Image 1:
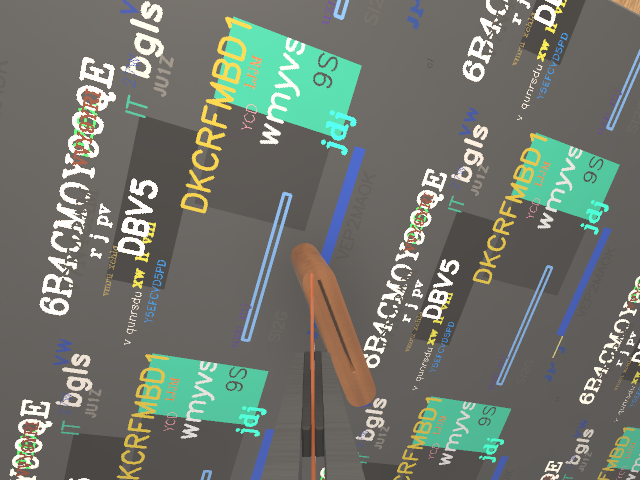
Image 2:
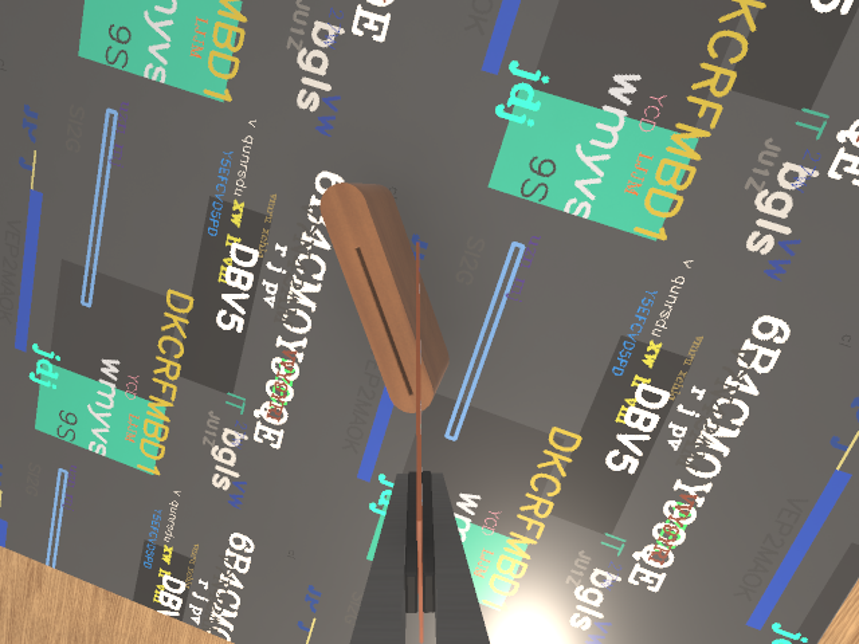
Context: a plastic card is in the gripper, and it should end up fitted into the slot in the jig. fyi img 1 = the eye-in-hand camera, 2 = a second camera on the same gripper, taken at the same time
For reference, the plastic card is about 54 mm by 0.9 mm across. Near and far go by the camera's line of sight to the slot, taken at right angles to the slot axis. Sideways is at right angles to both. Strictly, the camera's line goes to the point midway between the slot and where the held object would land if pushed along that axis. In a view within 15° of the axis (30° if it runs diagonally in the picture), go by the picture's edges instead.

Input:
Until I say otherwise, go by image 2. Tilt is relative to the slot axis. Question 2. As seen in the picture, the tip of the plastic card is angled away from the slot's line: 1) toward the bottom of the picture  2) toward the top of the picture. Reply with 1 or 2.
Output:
2
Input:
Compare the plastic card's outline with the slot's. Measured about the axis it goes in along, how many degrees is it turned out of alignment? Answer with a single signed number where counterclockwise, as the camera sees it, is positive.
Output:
-21.7 degrees
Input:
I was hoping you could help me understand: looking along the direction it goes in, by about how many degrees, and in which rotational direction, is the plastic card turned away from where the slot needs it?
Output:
21.7° clockwise
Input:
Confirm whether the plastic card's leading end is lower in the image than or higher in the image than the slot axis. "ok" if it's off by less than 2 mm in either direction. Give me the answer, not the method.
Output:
higher
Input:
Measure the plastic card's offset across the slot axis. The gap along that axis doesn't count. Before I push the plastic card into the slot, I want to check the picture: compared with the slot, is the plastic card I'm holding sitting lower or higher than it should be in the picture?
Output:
higher
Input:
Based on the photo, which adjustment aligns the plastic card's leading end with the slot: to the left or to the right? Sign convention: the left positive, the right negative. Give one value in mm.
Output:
14.3
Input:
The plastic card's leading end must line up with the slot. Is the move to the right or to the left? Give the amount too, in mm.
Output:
14.3 mm left
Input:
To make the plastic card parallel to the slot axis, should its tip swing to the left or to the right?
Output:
right
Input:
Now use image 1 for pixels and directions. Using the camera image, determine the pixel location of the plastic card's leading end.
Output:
[313, 355]
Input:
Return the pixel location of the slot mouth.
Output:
[337, 328]
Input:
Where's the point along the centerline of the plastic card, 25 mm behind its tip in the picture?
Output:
[313, 359]
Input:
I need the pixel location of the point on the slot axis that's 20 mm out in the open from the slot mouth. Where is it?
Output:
[348, 348]
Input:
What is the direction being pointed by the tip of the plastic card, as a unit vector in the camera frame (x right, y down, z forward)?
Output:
[-0.01, 0.21, 0.98]
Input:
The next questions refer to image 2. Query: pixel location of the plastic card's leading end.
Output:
[418, 314]
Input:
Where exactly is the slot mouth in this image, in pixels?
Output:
[384, 322]
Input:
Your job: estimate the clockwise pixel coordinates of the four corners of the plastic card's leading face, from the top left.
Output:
[416, 246], [419, 246], [420, 371], [418, 371]
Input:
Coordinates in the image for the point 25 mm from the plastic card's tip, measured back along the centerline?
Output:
[419, 371]
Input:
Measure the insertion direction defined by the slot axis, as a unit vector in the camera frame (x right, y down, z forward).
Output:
[0.17, -0.23, 0.96]
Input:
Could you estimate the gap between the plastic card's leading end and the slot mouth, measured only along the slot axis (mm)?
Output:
12.3
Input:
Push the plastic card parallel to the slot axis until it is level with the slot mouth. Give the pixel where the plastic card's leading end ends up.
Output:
[425, 306]
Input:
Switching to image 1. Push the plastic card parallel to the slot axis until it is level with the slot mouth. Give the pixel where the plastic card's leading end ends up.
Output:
[308, 342]
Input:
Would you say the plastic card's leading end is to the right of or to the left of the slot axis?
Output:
left
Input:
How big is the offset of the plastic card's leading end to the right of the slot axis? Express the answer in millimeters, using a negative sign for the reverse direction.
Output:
-15.6
